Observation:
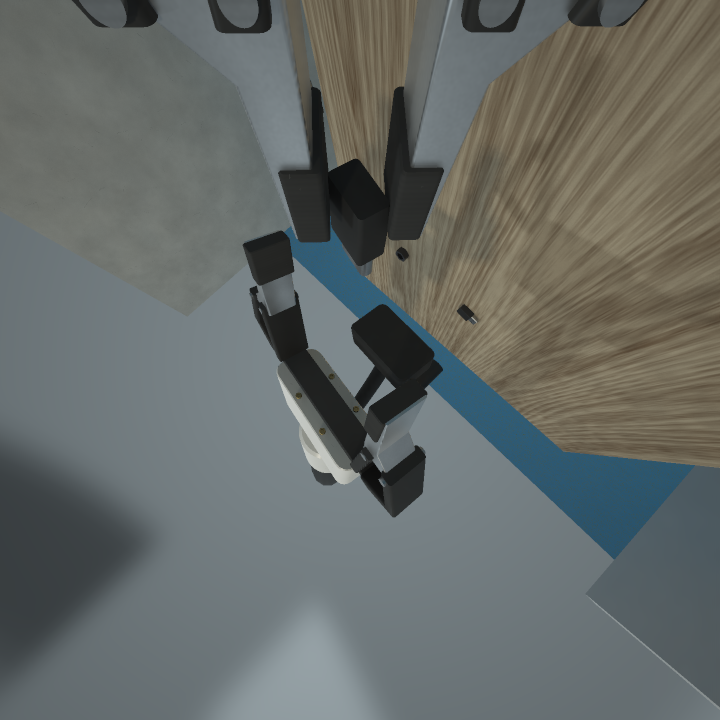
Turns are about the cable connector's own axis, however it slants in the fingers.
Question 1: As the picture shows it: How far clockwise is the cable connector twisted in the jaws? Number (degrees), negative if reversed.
-29
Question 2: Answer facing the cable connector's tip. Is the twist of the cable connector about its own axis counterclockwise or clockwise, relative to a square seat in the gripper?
Clockwise
